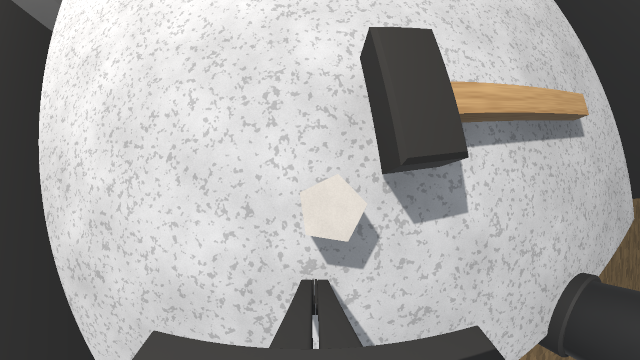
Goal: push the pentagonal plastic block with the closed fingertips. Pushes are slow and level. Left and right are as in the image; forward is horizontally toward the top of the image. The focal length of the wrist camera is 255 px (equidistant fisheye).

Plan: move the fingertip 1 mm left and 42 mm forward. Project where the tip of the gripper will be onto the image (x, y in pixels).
[313, 214]

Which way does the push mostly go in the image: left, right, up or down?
up

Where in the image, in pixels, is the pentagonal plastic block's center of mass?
[330, 209]

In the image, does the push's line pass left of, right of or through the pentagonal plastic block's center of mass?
Left of it

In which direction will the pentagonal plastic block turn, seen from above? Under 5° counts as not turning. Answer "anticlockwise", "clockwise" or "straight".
clockwise

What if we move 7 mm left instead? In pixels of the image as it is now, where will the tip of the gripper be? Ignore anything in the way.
[303, 284]
